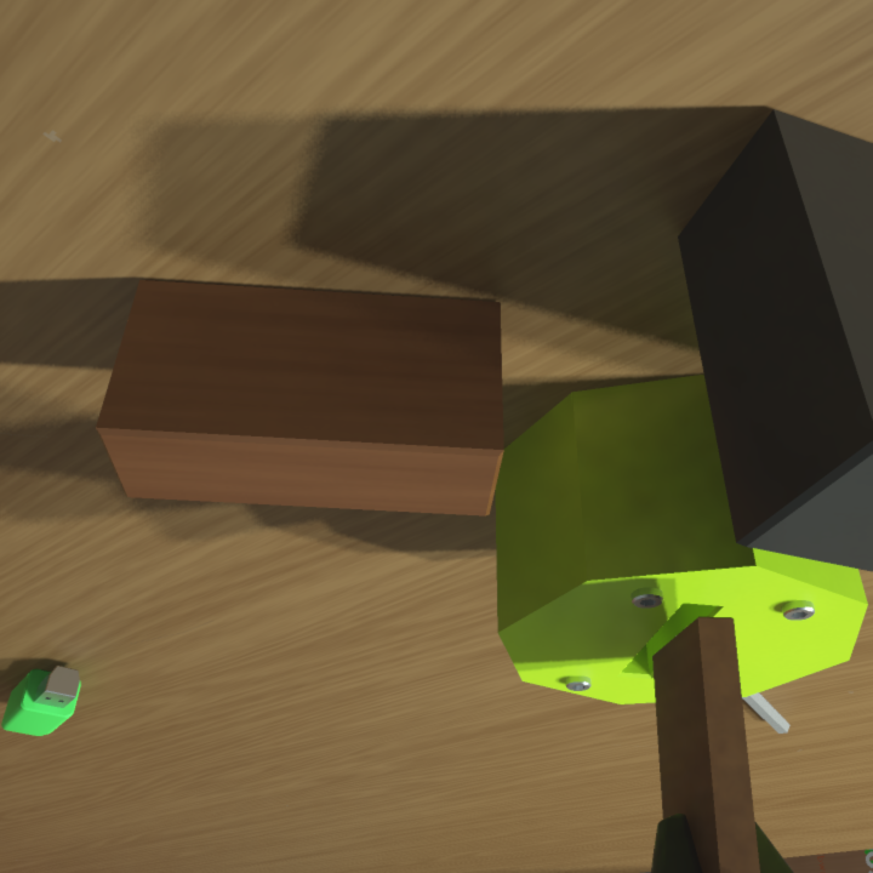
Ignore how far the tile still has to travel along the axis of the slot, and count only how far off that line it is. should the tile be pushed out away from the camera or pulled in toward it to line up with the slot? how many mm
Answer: pushed out away from the camera, 9.3 mm
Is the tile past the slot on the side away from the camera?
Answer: No
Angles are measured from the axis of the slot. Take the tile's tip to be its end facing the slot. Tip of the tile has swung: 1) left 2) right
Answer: 2
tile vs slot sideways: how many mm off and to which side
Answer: 3.4 mm, right
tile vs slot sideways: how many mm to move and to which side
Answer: 3.4 mm, left
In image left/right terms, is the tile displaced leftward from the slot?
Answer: No
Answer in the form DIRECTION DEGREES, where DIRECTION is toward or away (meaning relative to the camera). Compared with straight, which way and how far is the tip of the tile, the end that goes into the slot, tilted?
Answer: toward 11
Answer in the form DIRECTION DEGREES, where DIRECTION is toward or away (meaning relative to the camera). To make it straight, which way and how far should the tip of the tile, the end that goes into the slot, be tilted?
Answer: away 11
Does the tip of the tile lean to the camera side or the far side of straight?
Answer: It leans to the camera side, by 11°.
